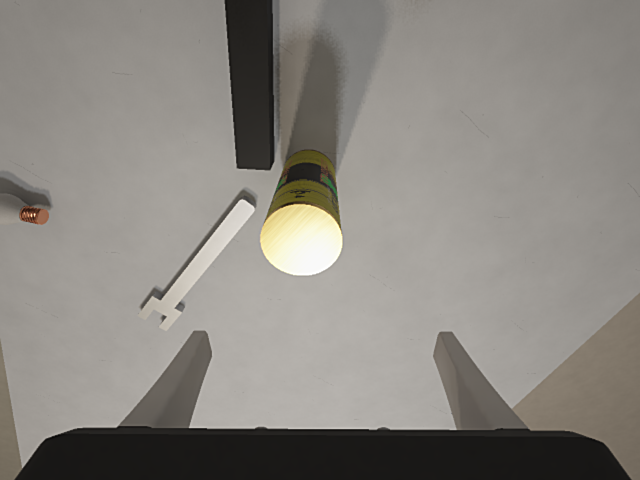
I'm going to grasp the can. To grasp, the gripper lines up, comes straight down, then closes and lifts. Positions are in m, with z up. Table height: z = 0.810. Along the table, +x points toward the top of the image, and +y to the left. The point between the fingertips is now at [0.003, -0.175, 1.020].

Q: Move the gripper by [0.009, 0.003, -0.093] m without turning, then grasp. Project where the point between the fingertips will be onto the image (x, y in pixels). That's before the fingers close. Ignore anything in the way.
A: [318, 230]

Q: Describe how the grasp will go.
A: It's held firmly, and lifts cleanly.
